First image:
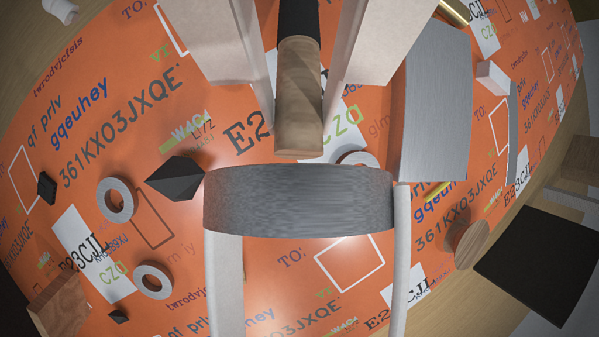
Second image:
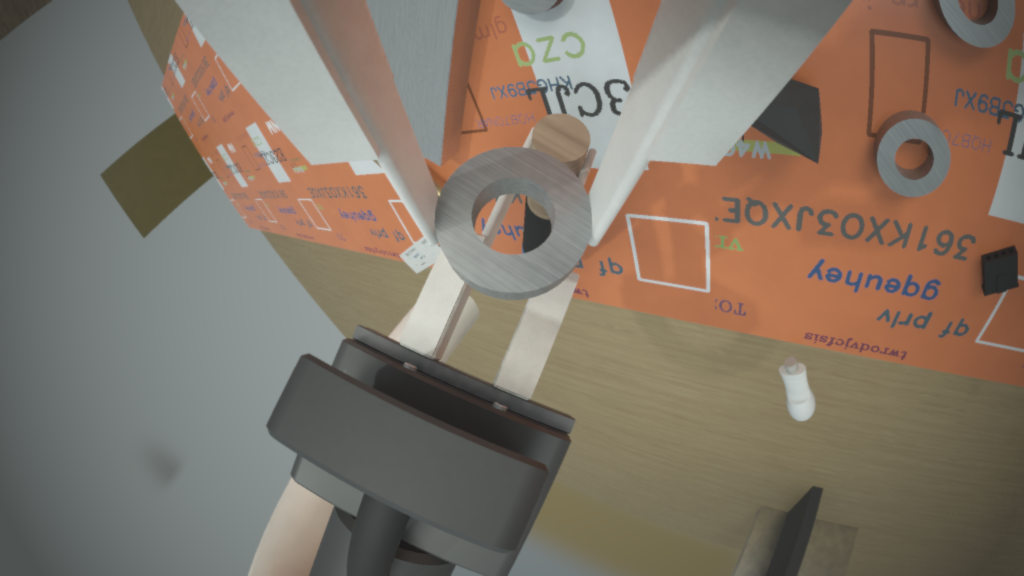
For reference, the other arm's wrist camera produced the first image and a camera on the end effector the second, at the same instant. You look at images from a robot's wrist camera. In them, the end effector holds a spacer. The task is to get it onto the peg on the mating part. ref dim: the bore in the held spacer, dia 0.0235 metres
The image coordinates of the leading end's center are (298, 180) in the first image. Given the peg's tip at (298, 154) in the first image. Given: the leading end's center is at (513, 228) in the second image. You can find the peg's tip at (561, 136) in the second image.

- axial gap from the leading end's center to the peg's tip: 17.9 mm
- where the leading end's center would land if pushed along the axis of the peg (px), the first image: (298, 111)
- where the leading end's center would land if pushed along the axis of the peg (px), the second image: (513, 246)
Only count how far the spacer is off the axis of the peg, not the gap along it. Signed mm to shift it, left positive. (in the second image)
-12.1 mm
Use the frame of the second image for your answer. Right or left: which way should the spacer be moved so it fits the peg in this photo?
right
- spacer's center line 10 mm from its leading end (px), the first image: (298, 221)
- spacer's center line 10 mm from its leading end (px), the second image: (513, 216)
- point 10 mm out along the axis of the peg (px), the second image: (564, 122)
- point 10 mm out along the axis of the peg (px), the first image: (298, 176)
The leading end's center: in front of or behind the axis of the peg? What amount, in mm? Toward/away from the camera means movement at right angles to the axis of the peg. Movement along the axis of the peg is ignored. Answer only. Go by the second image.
in front, 47.5 mm
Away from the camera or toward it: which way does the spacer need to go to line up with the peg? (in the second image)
away
